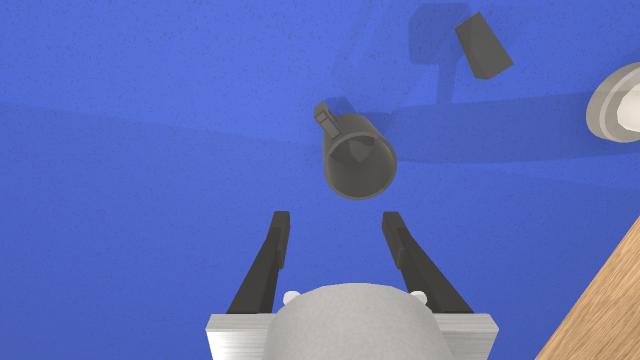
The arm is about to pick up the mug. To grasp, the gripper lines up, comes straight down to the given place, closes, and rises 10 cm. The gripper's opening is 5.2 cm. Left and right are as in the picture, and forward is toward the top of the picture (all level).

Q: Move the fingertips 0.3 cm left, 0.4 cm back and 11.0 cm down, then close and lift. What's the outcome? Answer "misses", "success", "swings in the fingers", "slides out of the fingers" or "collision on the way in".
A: success

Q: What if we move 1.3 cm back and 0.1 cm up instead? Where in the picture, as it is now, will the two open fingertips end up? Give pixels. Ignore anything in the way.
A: [290, 240] and [380, 240]

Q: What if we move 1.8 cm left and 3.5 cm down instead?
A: [269, 192] and [344, 193]

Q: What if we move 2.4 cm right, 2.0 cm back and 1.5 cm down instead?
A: [331, 233] and [411, 233]

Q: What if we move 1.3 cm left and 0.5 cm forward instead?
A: [265, 211] and [359, 212]
